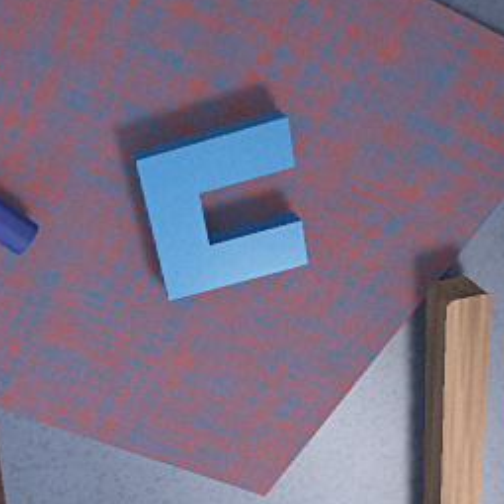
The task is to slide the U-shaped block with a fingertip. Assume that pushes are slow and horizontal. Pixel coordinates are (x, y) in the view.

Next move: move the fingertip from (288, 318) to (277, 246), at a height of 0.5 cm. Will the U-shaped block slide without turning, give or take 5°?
No.
